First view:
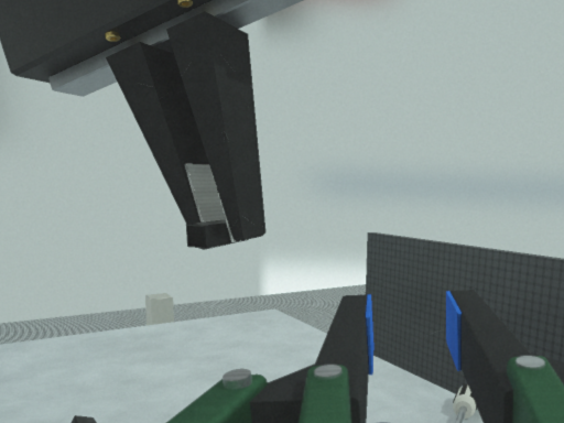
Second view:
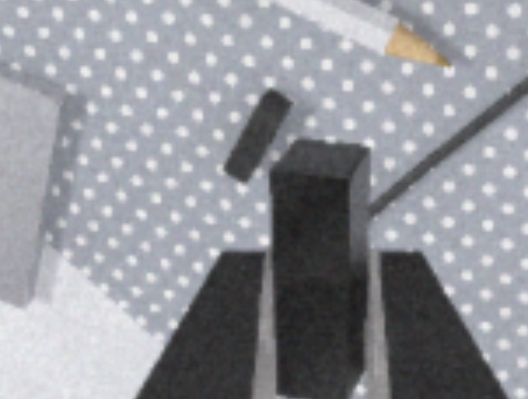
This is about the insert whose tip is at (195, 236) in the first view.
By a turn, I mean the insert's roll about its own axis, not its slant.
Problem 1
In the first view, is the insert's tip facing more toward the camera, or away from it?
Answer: Toward

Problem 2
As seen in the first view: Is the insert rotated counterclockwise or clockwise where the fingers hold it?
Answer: Clockwise

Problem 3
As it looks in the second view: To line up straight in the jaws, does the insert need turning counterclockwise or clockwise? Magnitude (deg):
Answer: Counterclockwise, 16 degrees

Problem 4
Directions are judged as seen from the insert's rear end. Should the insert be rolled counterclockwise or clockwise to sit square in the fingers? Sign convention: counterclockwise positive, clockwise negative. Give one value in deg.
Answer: -16
